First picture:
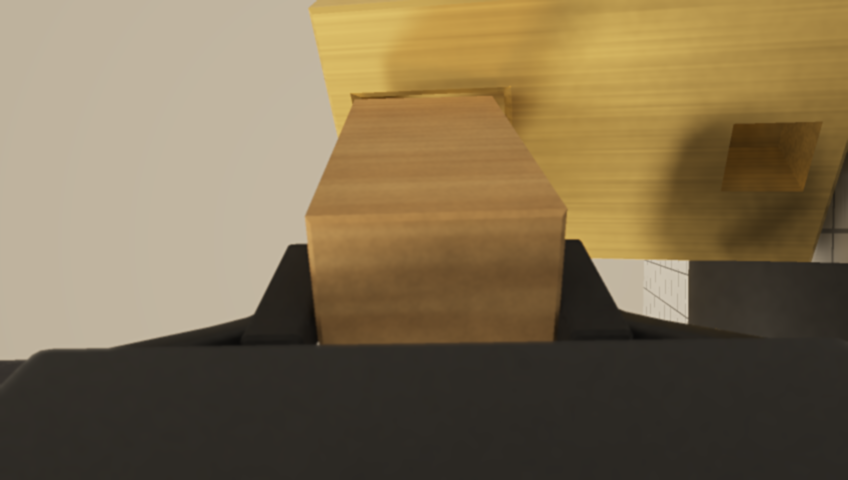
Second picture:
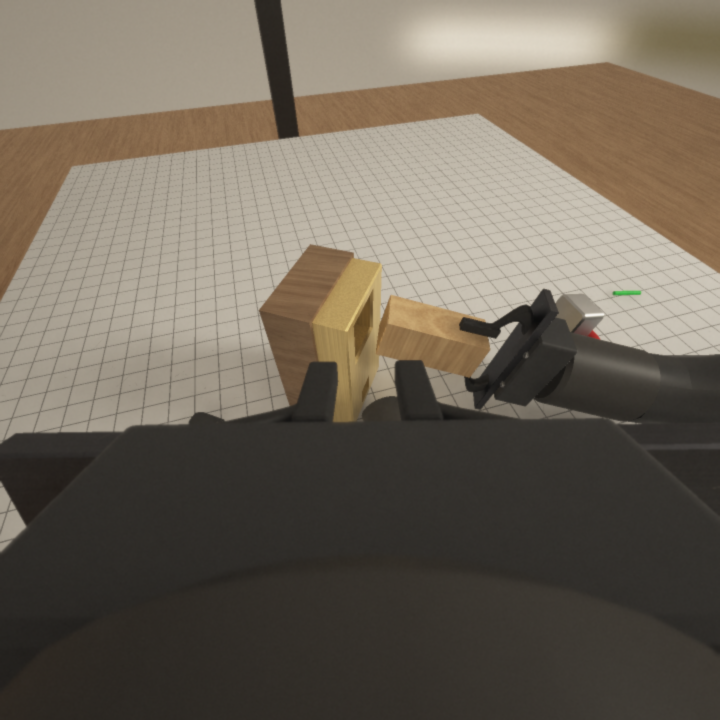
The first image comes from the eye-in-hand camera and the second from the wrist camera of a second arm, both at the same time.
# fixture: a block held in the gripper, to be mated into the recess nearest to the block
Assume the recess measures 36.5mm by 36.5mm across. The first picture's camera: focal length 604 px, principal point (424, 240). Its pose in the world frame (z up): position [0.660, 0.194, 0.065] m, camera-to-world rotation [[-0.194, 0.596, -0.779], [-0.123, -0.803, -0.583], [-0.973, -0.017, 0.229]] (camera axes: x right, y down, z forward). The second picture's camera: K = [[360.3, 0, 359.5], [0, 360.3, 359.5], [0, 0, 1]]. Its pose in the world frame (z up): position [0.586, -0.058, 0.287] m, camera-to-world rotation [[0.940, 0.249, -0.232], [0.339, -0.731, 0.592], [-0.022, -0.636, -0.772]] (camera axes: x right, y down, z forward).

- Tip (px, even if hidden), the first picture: (424, 163)
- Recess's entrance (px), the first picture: (437, 162)
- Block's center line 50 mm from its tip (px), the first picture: (431, 249)
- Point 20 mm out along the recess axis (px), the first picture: (422, 203)
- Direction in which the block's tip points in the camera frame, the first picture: [-0.02, -0.41, 0.91]
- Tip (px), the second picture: (382, 324)
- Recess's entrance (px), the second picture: (364, 326)
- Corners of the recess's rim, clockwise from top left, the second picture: (372, 291), (372, 327), (356, 361), (354, 326)
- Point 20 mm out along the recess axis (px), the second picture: (390, 333)
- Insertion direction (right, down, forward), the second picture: [-0.94, -0.25, 0.23]
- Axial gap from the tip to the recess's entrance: 12.0 mm
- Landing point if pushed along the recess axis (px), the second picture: (367, 320)
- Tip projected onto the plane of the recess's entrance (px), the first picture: (433, 140)
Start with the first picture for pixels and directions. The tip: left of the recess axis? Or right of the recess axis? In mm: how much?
Left, 2.9 mm
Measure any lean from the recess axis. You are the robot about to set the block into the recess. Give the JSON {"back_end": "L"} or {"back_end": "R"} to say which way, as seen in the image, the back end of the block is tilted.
{"back_end": "R"}
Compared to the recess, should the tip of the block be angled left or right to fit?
Right.
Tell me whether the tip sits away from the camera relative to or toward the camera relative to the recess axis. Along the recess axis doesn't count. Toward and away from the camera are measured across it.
Toward
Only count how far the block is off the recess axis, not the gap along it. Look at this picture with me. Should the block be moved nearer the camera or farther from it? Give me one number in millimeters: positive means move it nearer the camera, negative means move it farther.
-5.9 mm
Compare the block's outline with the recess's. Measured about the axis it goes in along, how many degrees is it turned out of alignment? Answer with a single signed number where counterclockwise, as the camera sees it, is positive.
-5 degrees
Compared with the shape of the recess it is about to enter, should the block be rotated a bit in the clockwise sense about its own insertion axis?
No
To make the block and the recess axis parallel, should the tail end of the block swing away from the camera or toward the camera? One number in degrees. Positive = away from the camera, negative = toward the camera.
+17
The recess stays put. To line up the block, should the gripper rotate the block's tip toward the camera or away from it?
Rotate the tip 17° toward the camera.
